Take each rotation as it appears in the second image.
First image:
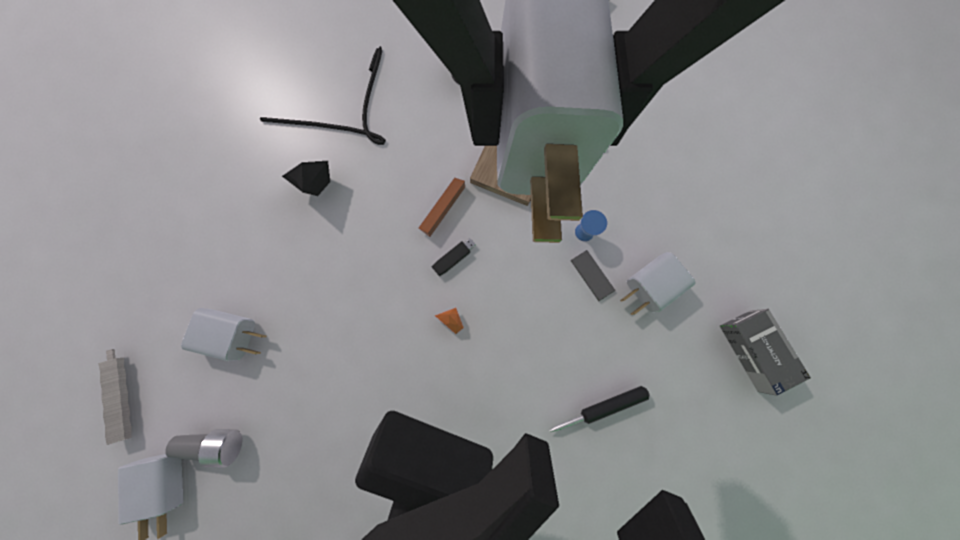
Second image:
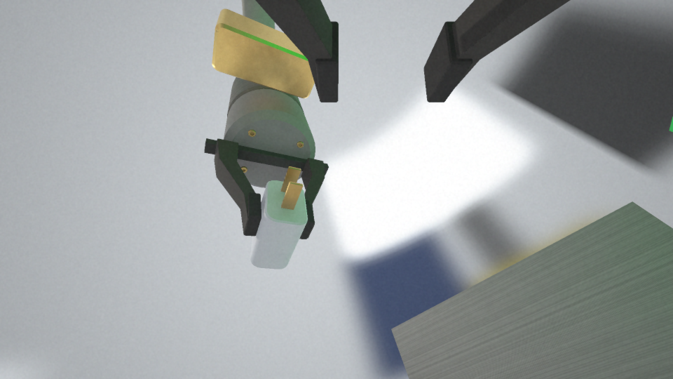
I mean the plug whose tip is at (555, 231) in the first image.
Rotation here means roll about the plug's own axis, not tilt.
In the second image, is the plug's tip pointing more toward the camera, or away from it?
toward
